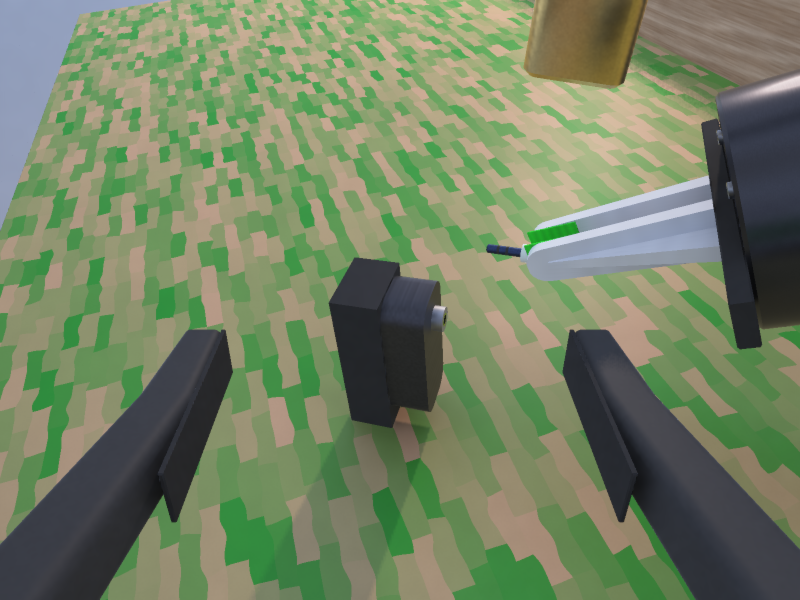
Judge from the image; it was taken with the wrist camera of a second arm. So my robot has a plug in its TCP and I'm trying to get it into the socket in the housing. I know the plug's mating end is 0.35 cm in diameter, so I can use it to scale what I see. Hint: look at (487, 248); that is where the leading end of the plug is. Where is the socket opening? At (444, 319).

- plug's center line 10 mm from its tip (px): (512, 251)
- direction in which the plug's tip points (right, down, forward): [-0.92, -0.16, 0.36]
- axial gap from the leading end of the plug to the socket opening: 11.1 mm
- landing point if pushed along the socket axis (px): (459, 245)
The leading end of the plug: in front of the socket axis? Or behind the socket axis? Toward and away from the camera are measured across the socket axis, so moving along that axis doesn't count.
behind
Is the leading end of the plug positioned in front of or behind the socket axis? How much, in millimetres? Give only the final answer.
behind, 9.7 mm
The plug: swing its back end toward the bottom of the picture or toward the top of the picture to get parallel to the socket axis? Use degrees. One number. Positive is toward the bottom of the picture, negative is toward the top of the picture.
-1
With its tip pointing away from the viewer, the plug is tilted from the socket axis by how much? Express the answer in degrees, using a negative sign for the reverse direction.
6
